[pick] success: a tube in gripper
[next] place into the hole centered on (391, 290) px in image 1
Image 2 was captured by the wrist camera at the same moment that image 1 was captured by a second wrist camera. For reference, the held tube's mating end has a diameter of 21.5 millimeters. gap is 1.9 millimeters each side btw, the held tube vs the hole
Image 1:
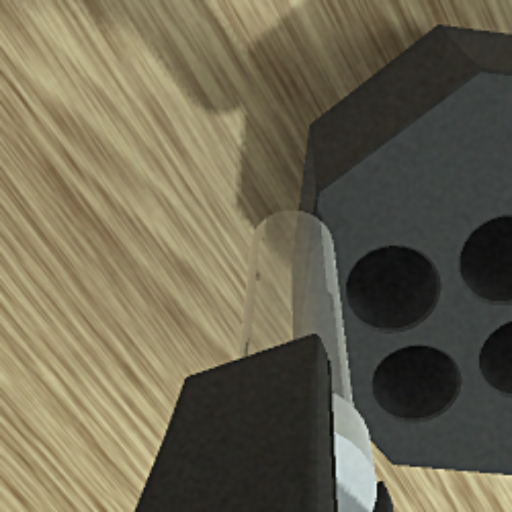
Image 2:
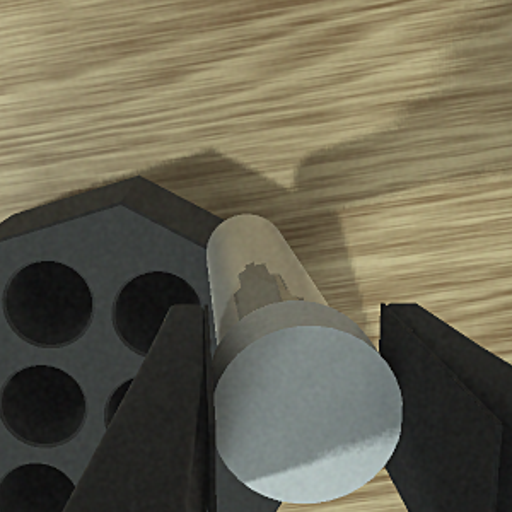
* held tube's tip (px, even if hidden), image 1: [291, 248]
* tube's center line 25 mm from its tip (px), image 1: [292, 288]
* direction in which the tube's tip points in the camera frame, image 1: [-0.02, -0.48, 0.88]
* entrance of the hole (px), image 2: [158, 314]
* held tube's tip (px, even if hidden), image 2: [245, 252]
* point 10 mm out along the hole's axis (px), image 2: [156, 325]
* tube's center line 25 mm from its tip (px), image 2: [254, 275]
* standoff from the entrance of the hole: 7 mm
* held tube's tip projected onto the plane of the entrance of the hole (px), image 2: [244, 246]
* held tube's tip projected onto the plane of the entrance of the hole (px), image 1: [291, 237]
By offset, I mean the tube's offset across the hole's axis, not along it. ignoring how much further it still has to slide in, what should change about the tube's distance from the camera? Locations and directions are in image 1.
make it farther
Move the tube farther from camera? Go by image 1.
Yes
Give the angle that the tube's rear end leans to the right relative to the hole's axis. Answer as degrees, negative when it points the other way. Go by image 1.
-0.2
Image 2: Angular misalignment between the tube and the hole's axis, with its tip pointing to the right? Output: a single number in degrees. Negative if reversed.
-0.8
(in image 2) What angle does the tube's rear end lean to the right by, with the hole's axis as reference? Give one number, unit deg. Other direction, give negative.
0.8
